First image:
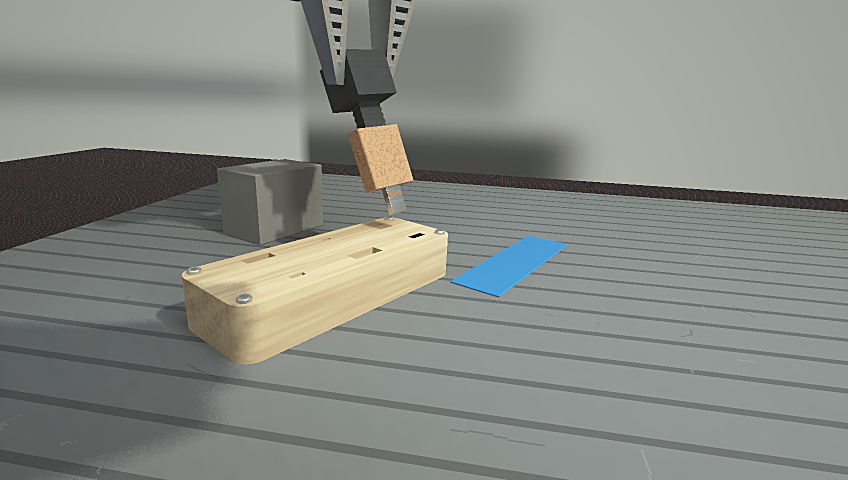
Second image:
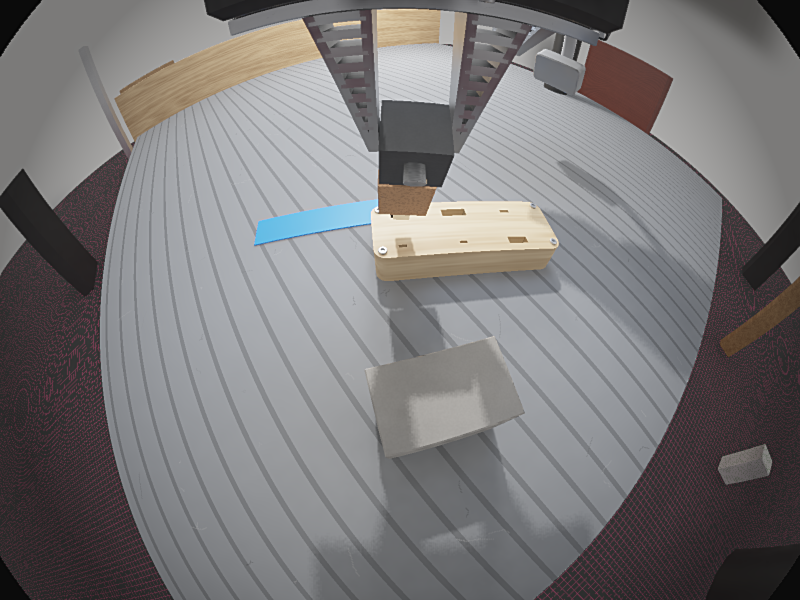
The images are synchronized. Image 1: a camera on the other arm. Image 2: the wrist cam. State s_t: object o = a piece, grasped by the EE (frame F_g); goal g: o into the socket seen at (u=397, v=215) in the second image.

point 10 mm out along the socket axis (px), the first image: (417, 217)
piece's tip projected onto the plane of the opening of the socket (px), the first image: (397, 230)
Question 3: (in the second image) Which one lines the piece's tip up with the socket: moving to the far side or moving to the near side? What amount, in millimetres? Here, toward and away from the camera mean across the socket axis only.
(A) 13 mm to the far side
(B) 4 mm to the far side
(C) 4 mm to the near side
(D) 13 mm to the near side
A
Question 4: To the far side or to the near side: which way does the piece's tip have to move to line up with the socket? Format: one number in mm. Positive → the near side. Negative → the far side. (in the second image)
-13
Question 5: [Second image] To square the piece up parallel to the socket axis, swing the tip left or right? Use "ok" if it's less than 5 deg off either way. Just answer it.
ok
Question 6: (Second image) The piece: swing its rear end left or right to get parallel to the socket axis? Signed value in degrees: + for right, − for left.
-3
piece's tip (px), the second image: (400, 217)
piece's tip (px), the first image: (398, 212)
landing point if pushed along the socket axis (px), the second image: (400, 228)
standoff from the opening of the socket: 10 mm
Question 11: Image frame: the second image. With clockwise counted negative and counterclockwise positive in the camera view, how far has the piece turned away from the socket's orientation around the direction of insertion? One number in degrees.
-6°
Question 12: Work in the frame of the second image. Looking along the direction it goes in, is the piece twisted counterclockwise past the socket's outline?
No.
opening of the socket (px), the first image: (416, 235)
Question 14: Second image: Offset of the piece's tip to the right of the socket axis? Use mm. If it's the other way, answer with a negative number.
2
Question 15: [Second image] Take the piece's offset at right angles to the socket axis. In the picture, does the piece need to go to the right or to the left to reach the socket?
It needs to go to the left.
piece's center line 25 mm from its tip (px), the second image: (403, 198)
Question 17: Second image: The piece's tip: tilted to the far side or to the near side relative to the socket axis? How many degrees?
24 deg to the far side
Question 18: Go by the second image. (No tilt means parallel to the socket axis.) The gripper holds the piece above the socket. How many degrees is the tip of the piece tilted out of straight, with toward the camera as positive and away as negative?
-24°
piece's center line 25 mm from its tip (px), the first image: (384, 169)
